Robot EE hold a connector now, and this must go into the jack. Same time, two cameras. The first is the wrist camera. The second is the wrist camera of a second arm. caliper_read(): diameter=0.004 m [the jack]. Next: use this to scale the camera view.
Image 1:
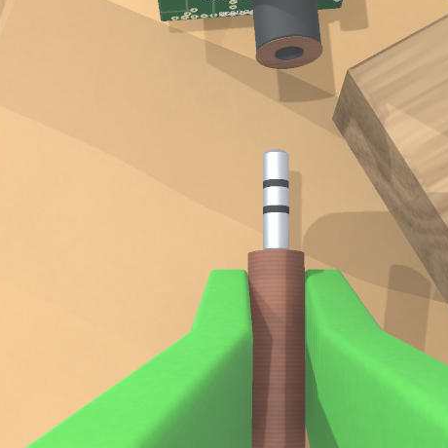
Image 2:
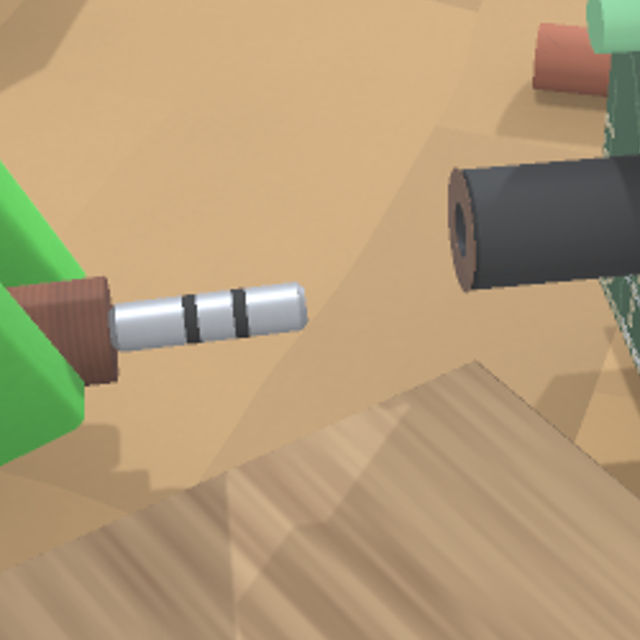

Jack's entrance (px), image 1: (289, 53)
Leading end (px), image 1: (275, 151)
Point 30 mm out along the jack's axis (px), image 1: (310, 279)
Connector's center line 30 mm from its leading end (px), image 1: (276, 372)
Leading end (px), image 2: (306, 305)
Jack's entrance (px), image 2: (461, 230)
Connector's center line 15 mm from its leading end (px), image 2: (96, 330)
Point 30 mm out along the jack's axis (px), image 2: (26, 269)
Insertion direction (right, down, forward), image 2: [0.99, -0.09, 0.15]
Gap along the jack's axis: 11 mm
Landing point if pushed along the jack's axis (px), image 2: (451, 291)
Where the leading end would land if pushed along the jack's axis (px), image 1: (269, 78)

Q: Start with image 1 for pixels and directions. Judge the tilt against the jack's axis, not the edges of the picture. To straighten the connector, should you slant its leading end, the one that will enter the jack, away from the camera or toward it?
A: away

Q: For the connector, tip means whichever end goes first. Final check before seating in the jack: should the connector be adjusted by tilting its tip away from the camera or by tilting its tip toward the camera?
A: It should be adjusted by tilting its tip 5° away from the camera.

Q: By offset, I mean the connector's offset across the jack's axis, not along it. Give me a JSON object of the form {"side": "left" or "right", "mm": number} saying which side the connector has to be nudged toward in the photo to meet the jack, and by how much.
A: {"side": "right", "mm": 3}

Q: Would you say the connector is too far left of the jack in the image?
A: Yes

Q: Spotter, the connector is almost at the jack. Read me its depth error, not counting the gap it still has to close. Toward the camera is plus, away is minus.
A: -7 mm

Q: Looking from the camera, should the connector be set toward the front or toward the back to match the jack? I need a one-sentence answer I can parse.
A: It should be set toward the front.

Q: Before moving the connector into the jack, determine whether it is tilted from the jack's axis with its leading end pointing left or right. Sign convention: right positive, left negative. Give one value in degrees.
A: 5

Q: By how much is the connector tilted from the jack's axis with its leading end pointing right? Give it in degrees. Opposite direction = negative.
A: 5

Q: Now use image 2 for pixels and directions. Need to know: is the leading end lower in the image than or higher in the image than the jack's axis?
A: Lower

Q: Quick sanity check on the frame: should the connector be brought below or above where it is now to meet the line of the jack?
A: Above

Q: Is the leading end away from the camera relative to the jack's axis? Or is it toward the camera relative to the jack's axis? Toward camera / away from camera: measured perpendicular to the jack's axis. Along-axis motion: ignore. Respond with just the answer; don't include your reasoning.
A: Away
